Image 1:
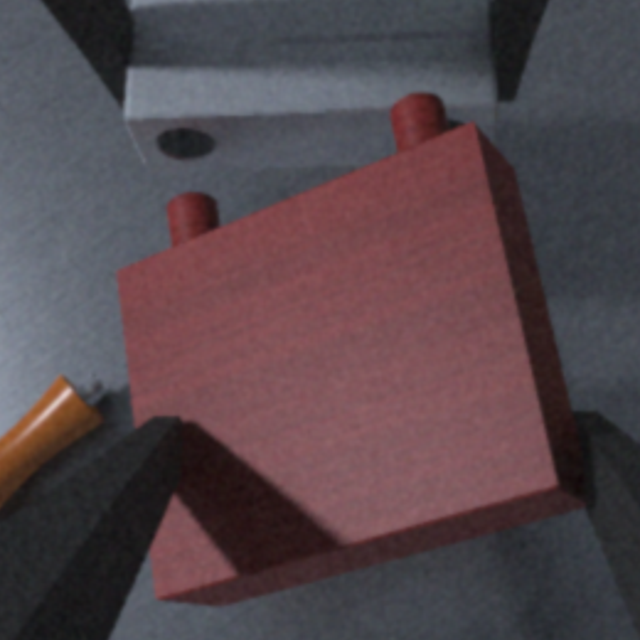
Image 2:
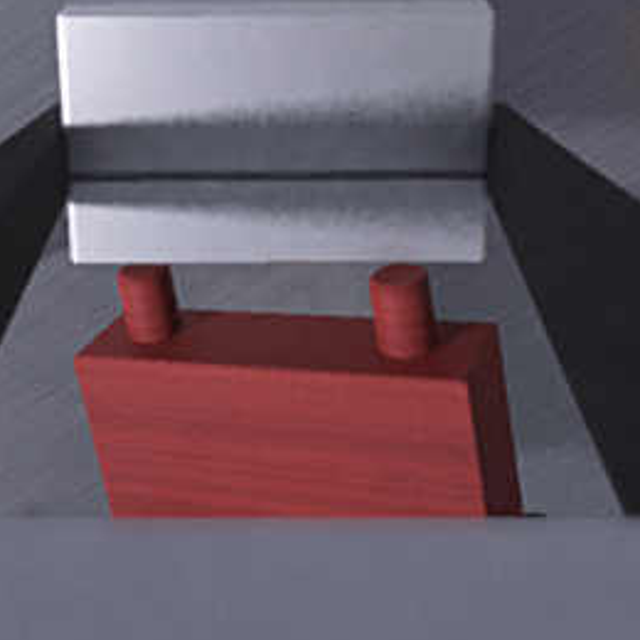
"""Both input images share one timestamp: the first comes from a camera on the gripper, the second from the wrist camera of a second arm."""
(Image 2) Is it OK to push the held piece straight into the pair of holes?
No. Swing the held piece's rear end 10° left, pivoting on its leading end. Twist it 24° clockwise, as seen from its rear end. Shift the held piece 2.3 mm right and 1.8 mm to the far side. Then slide it straight in.
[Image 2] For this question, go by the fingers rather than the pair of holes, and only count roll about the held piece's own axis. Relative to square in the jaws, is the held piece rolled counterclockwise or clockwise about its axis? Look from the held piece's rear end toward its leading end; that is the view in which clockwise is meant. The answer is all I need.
Counterclockwise
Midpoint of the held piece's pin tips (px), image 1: (299, 156)
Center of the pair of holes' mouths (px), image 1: (314, 140)
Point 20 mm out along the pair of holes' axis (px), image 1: (313, 254)
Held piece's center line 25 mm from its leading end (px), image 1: (324, 299)
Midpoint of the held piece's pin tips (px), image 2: (262, 270)
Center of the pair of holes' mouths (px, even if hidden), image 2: (278, 241)
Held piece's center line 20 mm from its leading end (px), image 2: (286, 391)
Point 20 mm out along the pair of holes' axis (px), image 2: (279, 365)
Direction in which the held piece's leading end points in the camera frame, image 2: [-0.18, -0.95, -0.27]
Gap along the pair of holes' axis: 3.8 mm
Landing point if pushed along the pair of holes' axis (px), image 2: (262, 246)
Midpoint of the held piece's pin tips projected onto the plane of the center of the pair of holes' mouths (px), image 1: (299, 135)
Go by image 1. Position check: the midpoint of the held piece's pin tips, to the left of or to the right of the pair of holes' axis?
Left
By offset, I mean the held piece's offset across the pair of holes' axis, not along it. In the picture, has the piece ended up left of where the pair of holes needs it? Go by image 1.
Yes
